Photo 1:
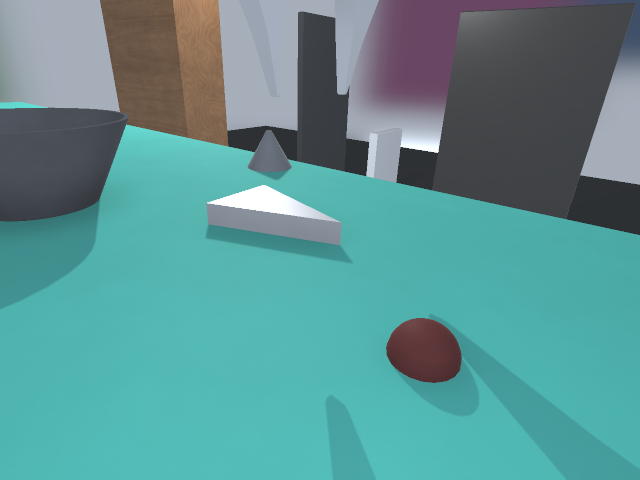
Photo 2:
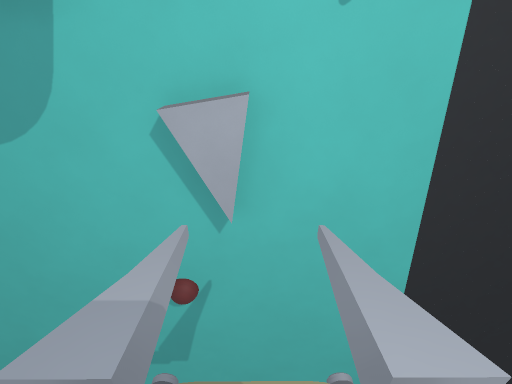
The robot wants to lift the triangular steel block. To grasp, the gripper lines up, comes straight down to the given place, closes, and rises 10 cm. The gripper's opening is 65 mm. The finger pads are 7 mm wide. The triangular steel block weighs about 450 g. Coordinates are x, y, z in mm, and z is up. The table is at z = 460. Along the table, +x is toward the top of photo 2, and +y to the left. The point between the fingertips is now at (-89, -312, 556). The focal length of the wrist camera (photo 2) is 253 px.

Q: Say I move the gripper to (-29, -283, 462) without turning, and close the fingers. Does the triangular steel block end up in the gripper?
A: No
